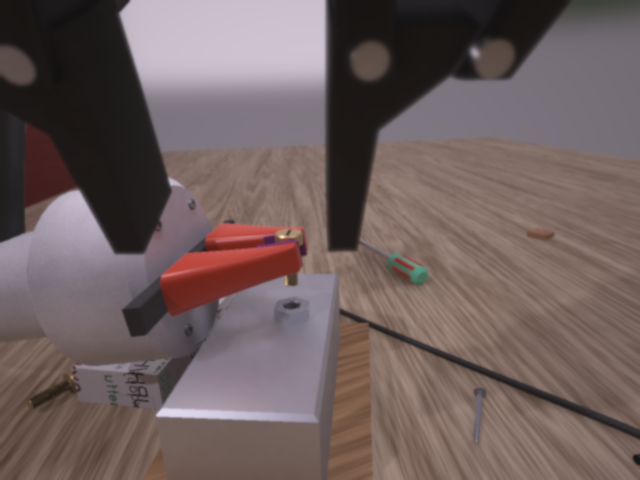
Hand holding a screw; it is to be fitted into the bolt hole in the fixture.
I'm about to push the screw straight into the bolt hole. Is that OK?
Yes. It's lined up and straight, so slide it straight in.
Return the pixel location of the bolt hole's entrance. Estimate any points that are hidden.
(291, 304)
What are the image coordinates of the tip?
(291, 284)
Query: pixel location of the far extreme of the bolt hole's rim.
(291, 301)
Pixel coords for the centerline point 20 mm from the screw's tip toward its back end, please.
(289, 239)
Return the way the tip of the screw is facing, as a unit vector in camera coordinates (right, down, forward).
[0.03, 0.95, 0.31]
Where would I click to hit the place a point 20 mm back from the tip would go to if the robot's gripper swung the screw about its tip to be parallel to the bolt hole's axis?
(288, 239)
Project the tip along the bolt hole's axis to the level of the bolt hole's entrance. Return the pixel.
(292, 304)
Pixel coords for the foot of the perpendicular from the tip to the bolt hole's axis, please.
(290, 284)
